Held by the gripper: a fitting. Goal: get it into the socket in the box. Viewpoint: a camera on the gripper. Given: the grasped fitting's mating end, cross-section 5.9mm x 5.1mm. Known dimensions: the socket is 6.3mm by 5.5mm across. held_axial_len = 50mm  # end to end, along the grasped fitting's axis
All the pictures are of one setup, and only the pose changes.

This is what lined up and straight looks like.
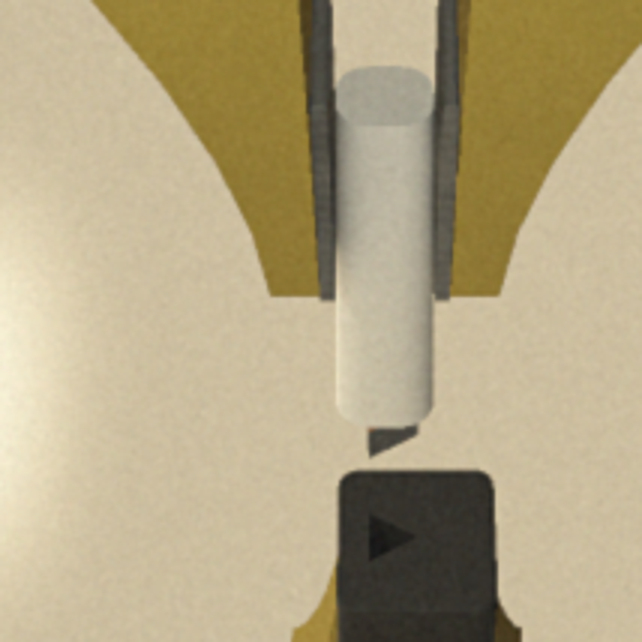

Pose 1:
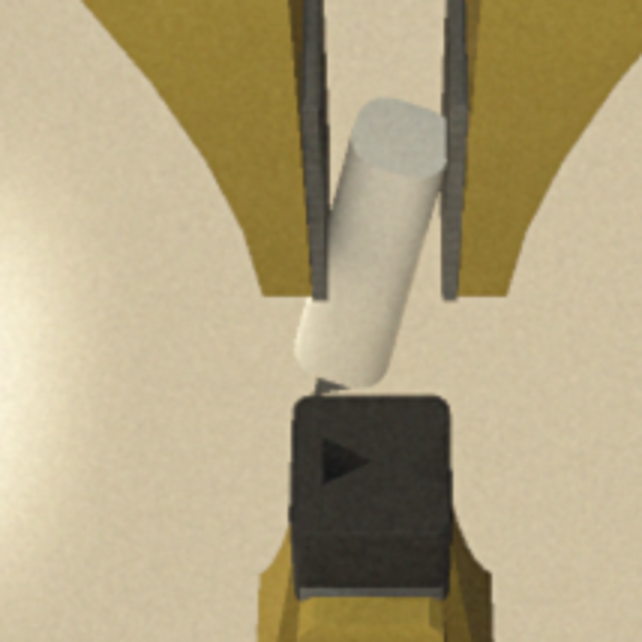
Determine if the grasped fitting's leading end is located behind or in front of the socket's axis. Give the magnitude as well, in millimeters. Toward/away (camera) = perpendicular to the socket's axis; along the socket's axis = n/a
2.3 mm behind
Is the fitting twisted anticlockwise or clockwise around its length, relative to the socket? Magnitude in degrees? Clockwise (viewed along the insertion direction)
16 degrees clockwise
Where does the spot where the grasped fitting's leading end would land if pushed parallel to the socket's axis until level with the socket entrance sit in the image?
x=338, y=443
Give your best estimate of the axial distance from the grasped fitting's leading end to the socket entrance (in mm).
12.9

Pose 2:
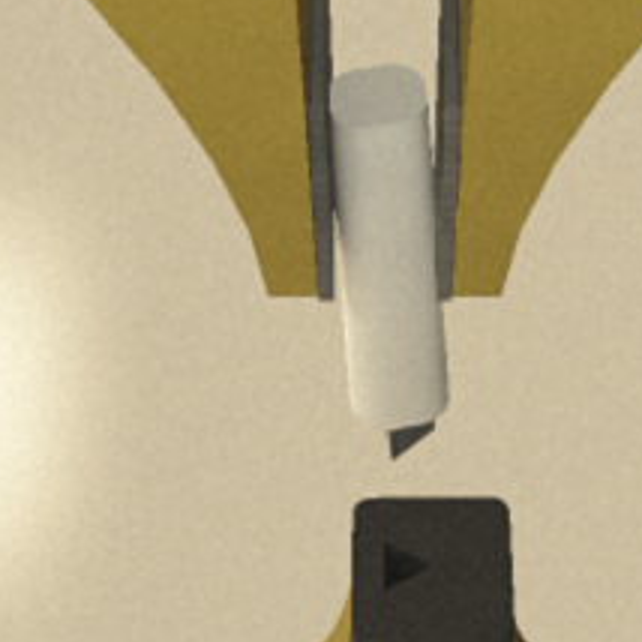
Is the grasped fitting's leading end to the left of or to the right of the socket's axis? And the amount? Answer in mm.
0.4 mm right
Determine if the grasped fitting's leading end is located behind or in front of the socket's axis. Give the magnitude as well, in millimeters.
4.0 mm behind
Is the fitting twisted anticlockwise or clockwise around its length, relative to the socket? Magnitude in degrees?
11 degrees anticlockwise
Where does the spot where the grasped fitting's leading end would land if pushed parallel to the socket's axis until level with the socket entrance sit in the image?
x=403, y=534
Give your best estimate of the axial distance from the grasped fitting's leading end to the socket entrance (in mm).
19.4

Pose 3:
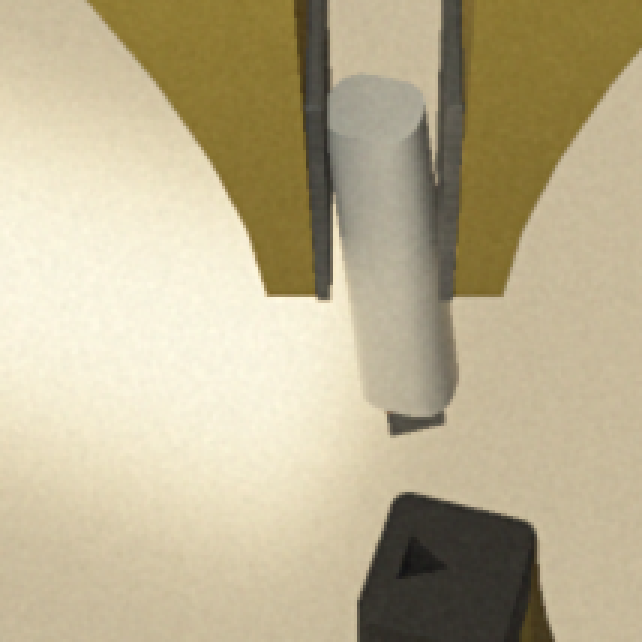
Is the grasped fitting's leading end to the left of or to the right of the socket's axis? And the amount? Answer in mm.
1.0 mm left
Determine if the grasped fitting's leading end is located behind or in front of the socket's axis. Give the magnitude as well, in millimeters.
0.8 mm in front
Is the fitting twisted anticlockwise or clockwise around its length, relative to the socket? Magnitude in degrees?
1 degree clockwise
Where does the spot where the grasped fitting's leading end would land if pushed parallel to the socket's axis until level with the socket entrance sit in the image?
x=410, y=566
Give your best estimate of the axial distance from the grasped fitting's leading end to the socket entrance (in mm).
29.7

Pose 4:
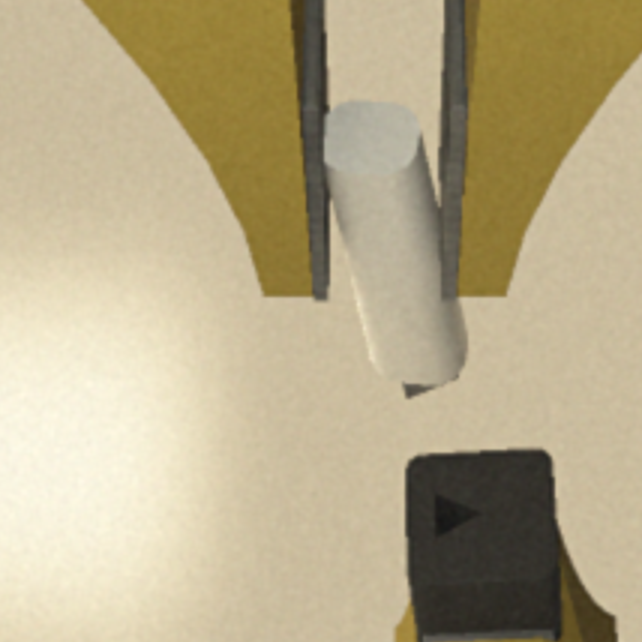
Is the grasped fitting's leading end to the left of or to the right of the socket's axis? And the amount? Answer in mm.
0.7 mm left
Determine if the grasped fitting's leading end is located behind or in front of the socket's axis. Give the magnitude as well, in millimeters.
1.6 mm in front
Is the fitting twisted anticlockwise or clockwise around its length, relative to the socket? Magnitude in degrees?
10 degrees clockwise
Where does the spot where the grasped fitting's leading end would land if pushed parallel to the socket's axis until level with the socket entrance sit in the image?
x=446, y=527
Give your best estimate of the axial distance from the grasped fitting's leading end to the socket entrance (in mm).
29.4

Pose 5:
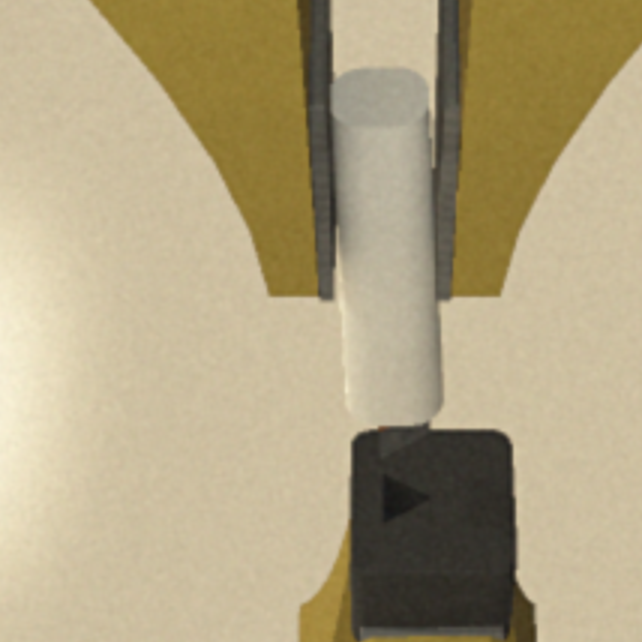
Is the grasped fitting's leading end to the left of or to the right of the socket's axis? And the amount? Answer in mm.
0.3 mm left
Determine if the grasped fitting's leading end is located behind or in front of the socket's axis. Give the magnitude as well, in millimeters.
1.2 mm behind
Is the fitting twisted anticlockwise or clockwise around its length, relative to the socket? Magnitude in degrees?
0 degrees
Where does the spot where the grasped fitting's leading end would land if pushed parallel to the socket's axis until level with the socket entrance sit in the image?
x=396, y=488
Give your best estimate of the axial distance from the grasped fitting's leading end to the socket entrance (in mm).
10.4

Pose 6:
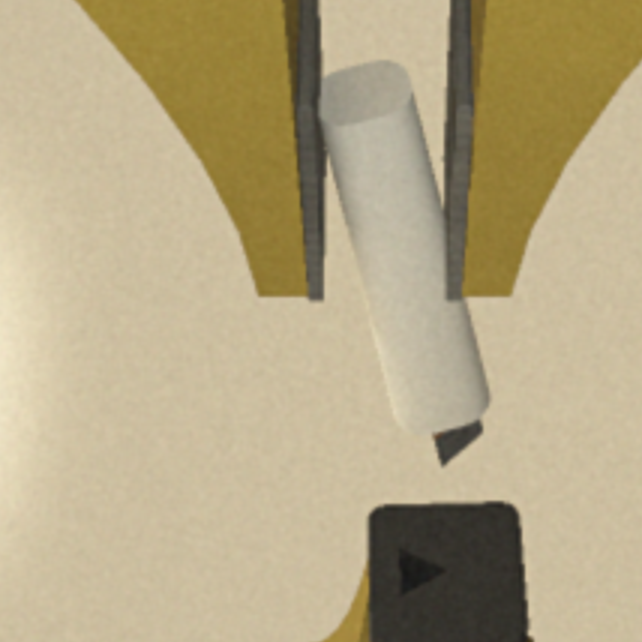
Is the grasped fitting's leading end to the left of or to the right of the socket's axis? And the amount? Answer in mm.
3.3 mm right
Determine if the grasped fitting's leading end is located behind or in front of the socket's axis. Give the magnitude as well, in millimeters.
0.4 mm behind
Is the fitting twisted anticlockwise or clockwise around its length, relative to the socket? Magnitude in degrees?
10 degrees anticlockwise
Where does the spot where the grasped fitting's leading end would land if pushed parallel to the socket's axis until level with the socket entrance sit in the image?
x=445, y=569
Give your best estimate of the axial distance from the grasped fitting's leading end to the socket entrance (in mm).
26.6

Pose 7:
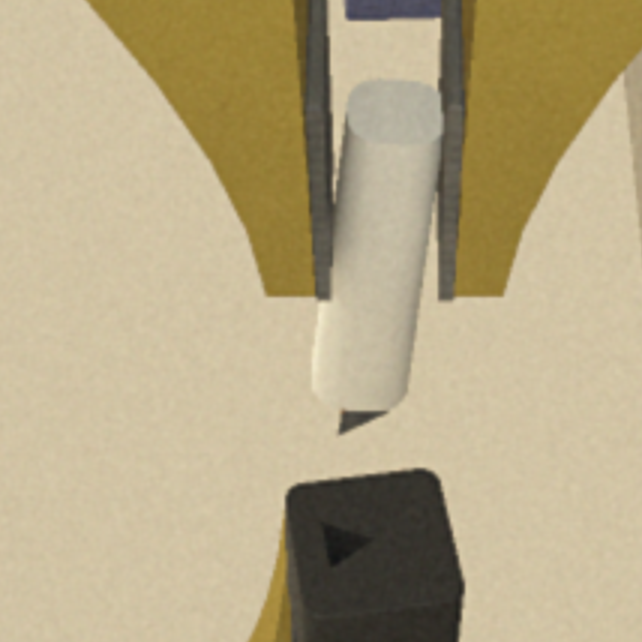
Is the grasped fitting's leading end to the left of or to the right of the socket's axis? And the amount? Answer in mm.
1.0 mm right
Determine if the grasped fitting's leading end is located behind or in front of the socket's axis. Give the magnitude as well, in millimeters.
3.4 mm behind
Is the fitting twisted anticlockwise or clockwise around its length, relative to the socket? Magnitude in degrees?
10 degrees clockwise
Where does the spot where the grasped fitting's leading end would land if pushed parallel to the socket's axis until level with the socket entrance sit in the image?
x=351, y=518
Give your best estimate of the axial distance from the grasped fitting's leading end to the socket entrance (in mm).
18.7
